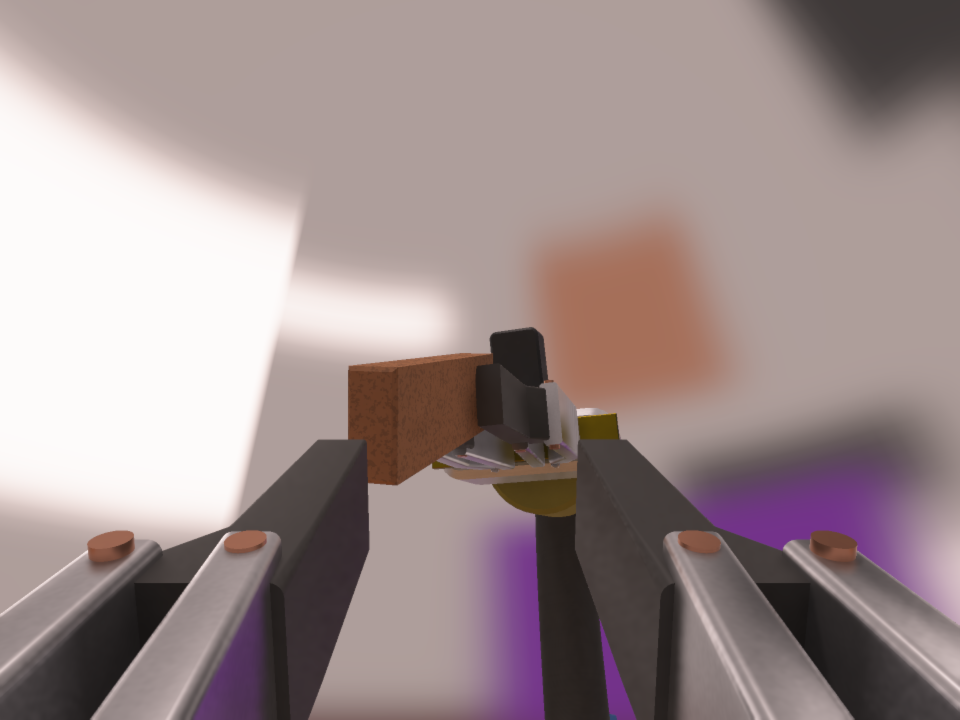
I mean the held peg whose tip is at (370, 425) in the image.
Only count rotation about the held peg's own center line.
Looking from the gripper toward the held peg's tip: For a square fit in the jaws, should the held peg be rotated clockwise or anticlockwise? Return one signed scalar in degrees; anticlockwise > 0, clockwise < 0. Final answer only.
-9

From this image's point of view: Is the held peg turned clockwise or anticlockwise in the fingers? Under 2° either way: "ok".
clockwise

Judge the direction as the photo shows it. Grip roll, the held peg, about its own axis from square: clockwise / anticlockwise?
clockwise

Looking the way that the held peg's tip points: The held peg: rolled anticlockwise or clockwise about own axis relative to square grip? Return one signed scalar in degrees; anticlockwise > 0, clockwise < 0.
9
